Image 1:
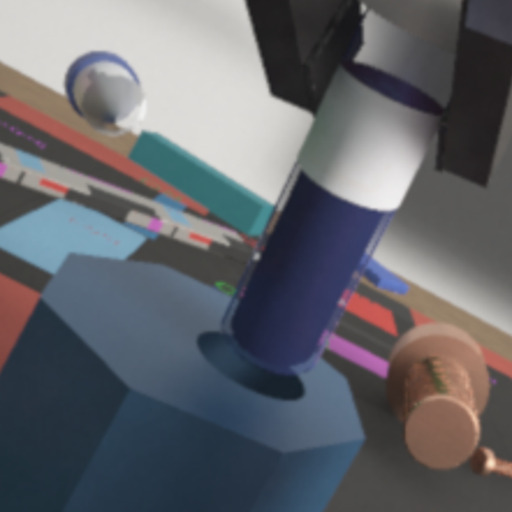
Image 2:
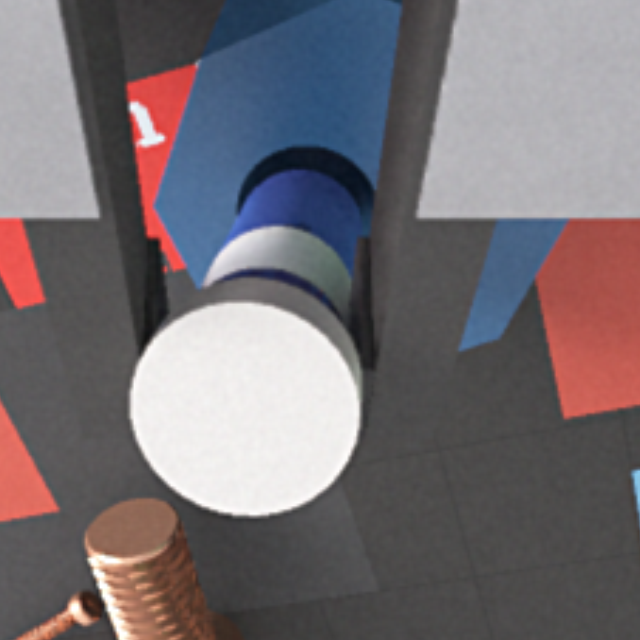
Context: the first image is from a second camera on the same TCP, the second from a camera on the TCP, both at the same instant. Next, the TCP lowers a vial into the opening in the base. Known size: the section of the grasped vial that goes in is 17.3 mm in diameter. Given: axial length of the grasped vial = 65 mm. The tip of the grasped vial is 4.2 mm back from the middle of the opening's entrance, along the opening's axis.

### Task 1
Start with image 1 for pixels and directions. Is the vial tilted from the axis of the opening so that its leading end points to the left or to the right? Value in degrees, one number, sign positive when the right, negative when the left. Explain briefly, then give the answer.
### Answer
Leading end at (268, 344)
50 mm back along its center line: (398, 76)
If it were straight, that would be at (416, 80)
The difference has a component of 17.2 px to the left
At about 6.48 px/mm, that's 17.2 / 6.48 = 2.7 mm
Its back end leans asin(2.7 / 50) = 3° that way, so its leading end points to the right
=> 3
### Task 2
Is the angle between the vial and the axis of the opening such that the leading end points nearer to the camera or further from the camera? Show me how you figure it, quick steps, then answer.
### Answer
If it were straight, the vial would be seen about 72° from end-on
It's seen about 59° from end-on
Its back end leans 72 - 59 = 13° nearer to the camera, so its leading end points further from the camera
=> further
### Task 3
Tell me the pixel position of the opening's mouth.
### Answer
(251, 364)
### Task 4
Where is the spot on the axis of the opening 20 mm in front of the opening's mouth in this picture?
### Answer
(310, 261)
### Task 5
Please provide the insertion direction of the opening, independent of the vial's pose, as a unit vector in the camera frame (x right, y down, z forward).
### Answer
[-0.49, 0.87, 0.08]
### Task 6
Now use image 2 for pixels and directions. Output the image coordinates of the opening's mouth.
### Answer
(307, 213)
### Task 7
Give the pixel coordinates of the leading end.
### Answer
(300, 231)
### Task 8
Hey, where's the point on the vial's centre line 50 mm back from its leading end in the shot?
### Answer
(262, 355)
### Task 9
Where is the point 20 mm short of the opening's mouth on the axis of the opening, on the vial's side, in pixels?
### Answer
(293, 284)
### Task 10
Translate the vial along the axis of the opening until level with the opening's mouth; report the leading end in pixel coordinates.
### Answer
(303, 217)
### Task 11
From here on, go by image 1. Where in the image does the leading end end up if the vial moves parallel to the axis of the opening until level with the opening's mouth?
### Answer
(256, 365)
